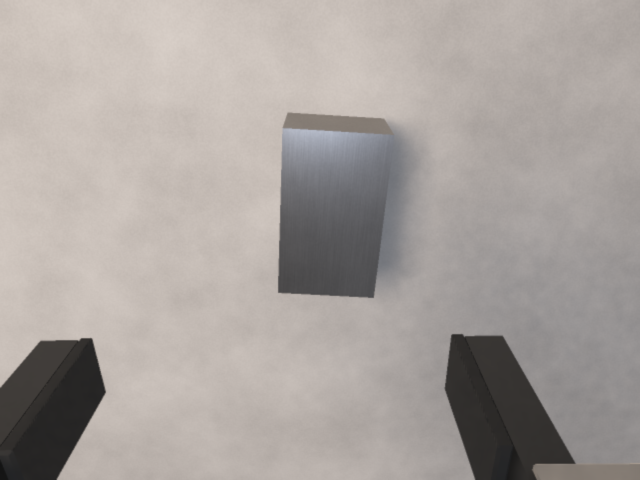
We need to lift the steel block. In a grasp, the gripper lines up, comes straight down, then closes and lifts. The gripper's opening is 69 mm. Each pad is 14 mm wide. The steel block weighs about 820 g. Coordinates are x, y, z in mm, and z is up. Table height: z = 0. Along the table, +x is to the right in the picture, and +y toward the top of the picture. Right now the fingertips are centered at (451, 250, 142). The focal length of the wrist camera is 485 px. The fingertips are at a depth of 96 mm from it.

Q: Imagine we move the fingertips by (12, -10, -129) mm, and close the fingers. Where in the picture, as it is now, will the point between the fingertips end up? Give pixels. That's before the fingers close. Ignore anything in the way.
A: (326, 193)

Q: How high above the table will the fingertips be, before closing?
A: 14 mm

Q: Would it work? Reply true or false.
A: true

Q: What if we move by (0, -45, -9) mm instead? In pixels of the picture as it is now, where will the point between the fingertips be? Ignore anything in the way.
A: (283, 479)

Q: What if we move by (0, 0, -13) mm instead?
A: (278, 326)

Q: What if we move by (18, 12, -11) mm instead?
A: (364, 282)

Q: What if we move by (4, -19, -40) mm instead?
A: (303, 324)
